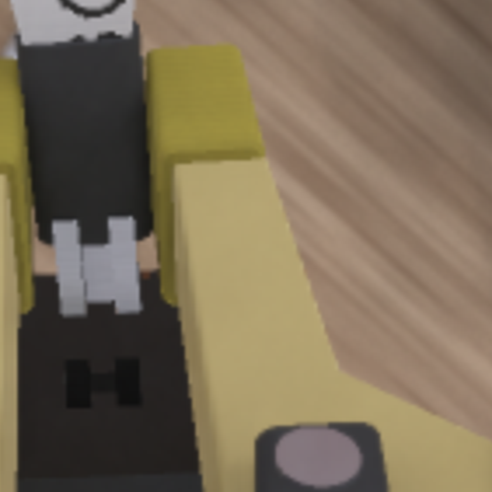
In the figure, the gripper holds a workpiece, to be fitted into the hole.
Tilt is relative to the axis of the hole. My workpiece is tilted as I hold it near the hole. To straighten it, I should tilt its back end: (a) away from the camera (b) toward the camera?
b

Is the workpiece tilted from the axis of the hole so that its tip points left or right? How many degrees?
right, 3 degrees

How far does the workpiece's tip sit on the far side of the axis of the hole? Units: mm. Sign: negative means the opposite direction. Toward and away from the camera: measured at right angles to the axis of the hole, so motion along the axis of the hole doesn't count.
-2.3

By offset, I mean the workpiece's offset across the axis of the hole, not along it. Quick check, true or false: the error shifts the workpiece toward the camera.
True

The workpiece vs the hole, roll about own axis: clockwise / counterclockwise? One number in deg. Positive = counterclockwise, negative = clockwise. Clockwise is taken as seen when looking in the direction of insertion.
-2

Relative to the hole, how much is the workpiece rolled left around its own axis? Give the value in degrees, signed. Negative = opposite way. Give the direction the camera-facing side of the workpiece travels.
2

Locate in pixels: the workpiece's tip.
(101, 293)

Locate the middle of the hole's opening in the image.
(103, 382)

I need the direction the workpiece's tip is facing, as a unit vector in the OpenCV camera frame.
[0.10, 0.90, 0.43]

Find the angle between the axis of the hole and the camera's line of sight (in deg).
51 degrees

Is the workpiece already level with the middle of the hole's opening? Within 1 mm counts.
no

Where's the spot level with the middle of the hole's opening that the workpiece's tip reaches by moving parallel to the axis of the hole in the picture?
(105, 398)

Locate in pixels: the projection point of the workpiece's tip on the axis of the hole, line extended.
(99, 278)

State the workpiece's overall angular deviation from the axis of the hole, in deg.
3 degrees

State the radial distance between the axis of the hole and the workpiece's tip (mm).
2.3 mm
